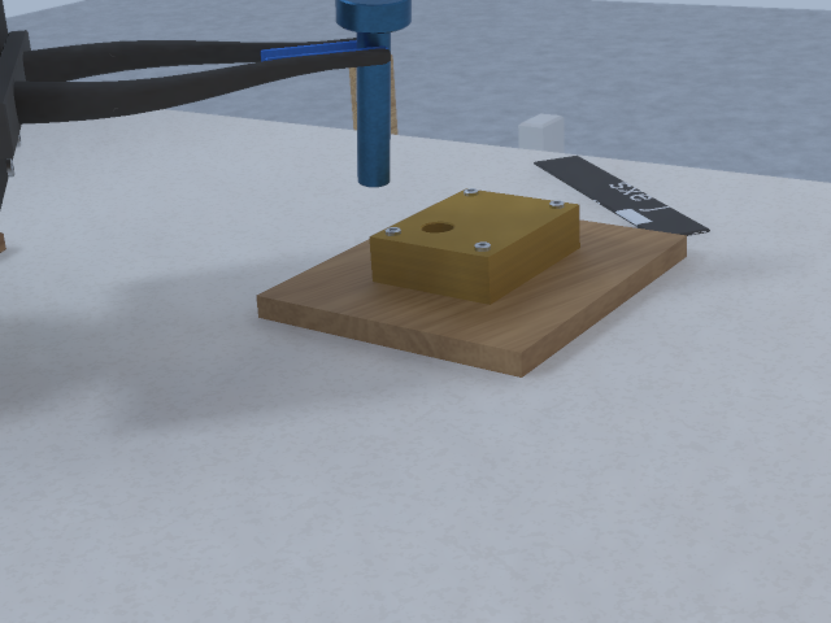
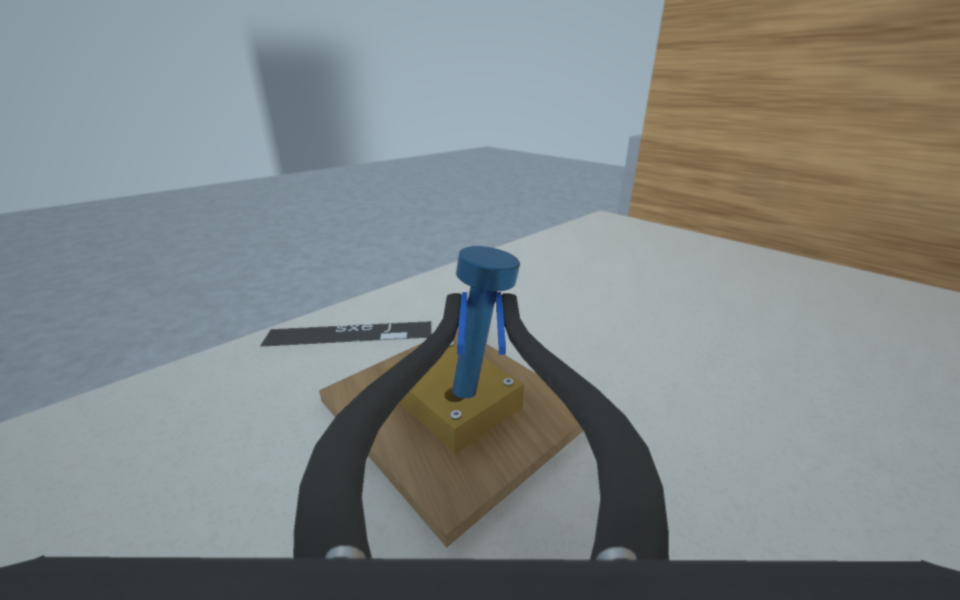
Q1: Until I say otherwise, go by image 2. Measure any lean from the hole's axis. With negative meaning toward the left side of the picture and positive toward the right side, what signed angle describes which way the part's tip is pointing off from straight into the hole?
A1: -9.7°

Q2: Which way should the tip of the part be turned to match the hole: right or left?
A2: Right

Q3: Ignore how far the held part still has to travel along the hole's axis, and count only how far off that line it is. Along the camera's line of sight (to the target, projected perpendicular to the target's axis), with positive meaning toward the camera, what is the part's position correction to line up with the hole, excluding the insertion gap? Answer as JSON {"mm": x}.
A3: {"mm": -20.9}

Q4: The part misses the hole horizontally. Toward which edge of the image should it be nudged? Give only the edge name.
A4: left

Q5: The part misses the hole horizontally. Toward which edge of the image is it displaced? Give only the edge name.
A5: right
